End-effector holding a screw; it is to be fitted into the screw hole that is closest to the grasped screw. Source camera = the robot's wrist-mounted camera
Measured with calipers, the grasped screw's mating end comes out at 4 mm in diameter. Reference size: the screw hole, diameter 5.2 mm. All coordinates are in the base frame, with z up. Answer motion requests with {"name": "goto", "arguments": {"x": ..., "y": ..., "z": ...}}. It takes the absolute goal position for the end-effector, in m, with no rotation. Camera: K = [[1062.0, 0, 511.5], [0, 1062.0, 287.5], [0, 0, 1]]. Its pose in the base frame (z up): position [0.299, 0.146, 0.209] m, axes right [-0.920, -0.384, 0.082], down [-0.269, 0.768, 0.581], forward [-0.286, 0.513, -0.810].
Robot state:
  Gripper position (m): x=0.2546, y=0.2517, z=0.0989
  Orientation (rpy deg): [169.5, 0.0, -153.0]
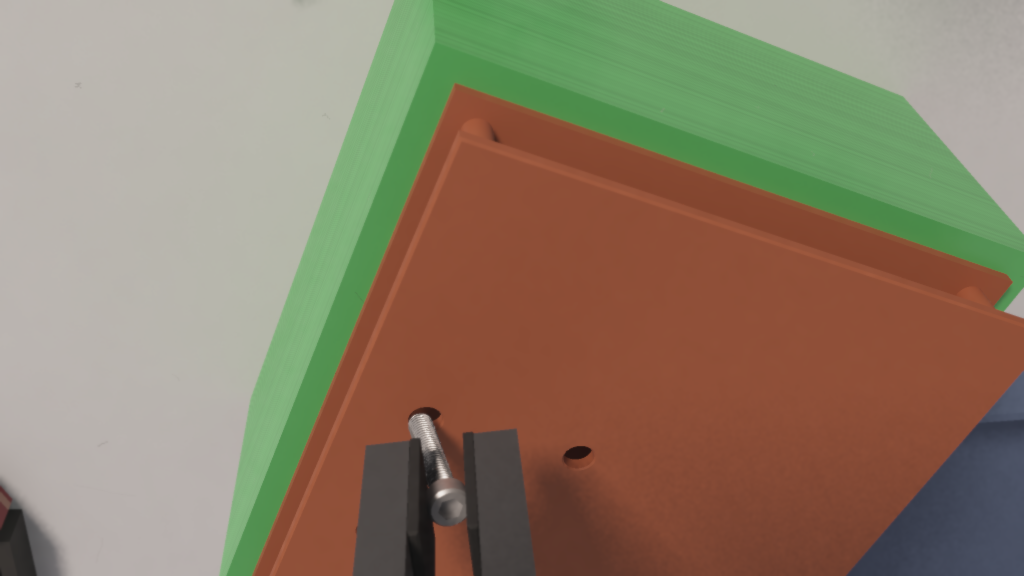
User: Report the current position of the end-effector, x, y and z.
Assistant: x=0.2546, y=0.2517, z=0.0989

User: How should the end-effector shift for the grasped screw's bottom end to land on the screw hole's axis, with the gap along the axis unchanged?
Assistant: {"name": "goto", "arguments": {"x": 0.2537, "y": 0.2513, "z": 0.0989}}
